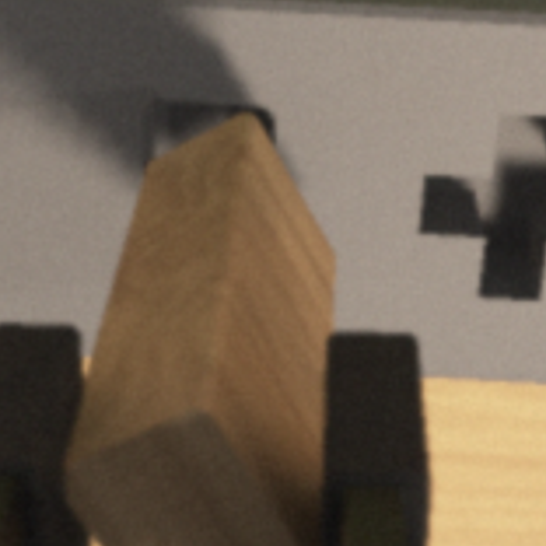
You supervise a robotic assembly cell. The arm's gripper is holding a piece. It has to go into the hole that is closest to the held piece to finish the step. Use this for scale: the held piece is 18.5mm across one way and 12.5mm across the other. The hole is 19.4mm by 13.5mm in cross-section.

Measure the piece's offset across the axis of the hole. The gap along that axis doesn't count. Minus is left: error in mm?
4.0 mm
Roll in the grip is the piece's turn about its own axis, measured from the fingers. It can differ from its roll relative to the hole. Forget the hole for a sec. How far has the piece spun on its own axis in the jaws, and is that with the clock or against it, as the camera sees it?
29.6 degrees against the clock
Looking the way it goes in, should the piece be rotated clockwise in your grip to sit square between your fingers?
Yes
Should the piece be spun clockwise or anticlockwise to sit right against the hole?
clockwise
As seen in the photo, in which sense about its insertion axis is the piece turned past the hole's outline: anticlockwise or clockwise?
anticlockwise
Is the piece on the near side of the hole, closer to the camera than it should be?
Yes
